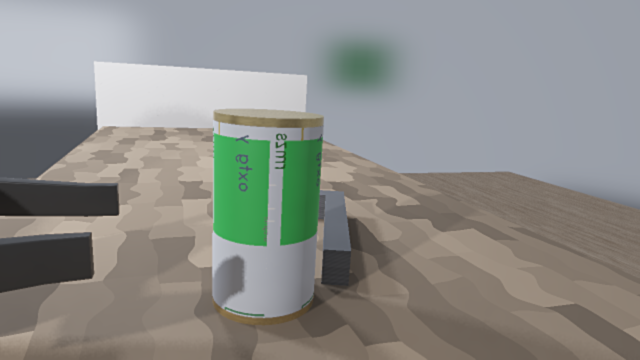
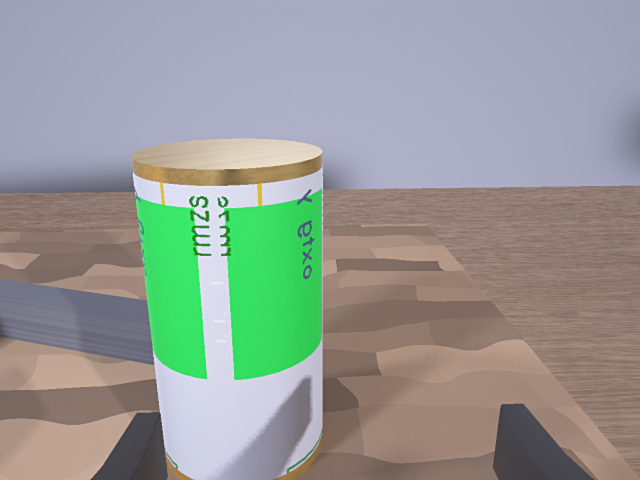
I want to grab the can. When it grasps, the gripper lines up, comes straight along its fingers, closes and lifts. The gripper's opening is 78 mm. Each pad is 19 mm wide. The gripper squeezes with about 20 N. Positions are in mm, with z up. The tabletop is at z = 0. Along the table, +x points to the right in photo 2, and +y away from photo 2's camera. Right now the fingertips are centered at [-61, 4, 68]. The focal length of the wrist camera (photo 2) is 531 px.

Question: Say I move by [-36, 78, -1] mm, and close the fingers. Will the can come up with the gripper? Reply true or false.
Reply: true

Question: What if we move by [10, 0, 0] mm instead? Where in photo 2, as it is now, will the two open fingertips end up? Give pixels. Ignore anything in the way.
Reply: [208, 445] and [540, 437]
